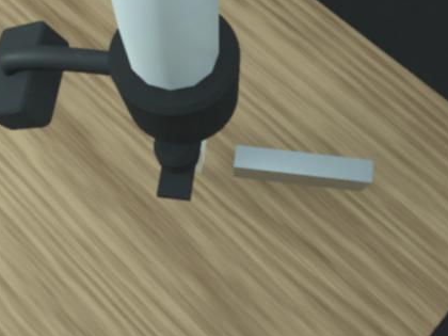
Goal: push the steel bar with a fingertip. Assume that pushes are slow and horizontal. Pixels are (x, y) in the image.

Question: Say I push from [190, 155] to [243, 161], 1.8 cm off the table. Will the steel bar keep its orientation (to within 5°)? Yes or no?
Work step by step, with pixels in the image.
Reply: In the image, it goes mostly right.
The center of mass is at [300, 169].
The push's line passes through the center of mass.
Pushing right, through the center of mass, slides it with almost no turn.
Answer: Yes
